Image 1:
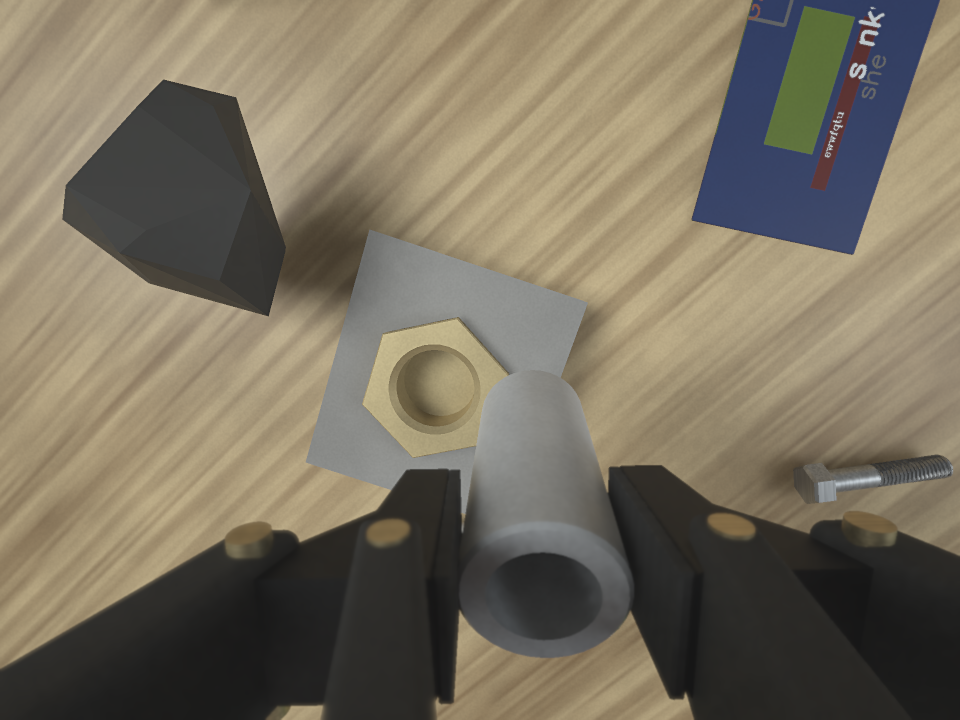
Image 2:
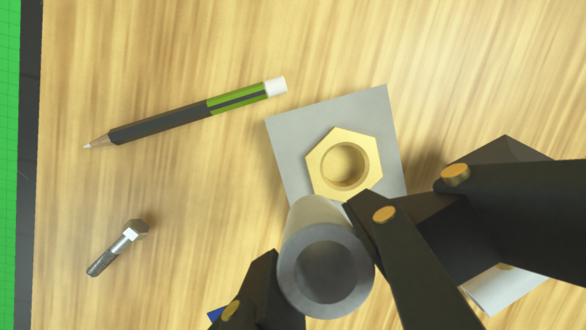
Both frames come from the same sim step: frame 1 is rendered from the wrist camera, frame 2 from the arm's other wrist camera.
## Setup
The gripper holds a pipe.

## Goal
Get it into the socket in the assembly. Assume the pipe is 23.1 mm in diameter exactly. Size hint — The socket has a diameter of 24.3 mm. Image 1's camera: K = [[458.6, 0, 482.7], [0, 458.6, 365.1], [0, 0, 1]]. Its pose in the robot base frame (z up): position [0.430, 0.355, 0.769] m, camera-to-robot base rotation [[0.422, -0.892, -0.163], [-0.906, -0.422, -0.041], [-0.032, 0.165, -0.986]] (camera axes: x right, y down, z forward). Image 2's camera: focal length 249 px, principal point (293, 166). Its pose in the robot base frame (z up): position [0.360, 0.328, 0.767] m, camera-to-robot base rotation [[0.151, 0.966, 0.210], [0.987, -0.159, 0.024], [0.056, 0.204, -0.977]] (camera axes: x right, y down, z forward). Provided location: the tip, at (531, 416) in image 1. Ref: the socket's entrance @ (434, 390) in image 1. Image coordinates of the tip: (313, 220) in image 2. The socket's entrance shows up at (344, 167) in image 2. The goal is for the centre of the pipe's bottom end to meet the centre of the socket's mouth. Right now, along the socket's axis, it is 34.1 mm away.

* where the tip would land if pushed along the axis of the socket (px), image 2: (305, 195)
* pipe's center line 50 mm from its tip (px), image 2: (325, 271)
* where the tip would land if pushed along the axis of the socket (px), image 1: (523, 385)
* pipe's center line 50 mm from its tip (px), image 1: (543, 595)
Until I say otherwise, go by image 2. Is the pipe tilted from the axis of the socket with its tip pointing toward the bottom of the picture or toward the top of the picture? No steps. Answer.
down
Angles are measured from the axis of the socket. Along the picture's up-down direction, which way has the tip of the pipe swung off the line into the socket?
Downward
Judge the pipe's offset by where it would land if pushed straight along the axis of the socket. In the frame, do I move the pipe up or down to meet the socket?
up
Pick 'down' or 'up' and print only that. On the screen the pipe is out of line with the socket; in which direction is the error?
down
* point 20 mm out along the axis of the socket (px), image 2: (355, 175)
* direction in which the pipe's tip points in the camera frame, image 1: [0.07, -0.36, 0.93]
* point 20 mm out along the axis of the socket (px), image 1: (424, 406)
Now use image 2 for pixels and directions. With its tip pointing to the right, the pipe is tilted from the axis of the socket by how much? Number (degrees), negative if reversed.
5
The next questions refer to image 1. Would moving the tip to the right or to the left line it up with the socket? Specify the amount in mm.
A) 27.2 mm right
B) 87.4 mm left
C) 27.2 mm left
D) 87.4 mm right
C
